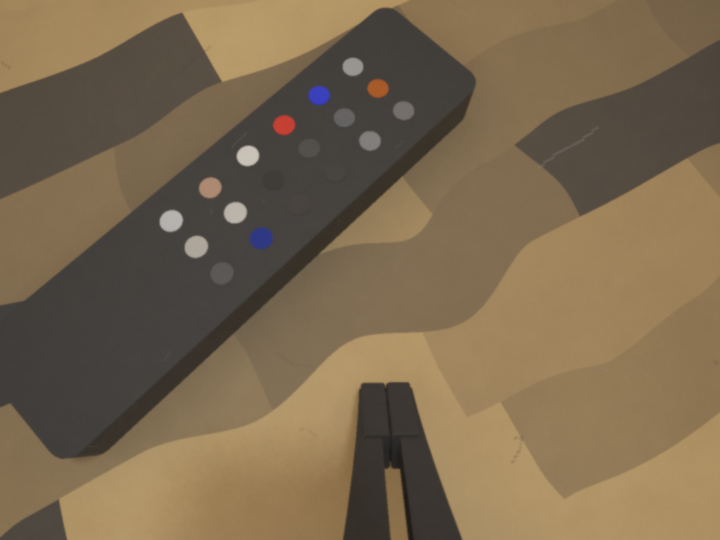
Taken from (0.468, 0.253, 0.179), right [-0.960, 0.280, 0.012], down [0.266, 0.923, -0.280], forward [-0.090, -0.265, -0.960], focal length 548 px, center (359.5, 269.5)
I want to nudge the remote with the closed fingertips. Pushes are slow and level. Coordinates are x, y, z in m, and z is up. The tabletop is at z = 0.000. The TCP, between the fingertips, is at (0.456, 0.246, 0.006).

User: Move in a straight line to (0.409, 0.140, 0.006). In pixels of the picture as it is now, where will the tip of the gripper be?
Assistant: (422, 76)

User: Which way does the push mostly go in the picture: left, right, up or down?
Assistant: up

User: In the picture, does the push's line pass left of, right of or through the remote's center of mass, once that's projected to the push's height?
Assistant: Right of it

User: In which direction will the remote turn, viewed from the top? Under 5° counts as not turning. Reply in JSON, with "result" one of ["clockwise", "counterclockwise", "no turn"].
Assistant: {"result": "counterclockwise"}

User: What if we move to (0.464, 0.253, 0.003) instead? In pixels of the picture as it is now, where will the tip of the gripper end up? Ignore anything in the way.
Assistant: (366, 427)
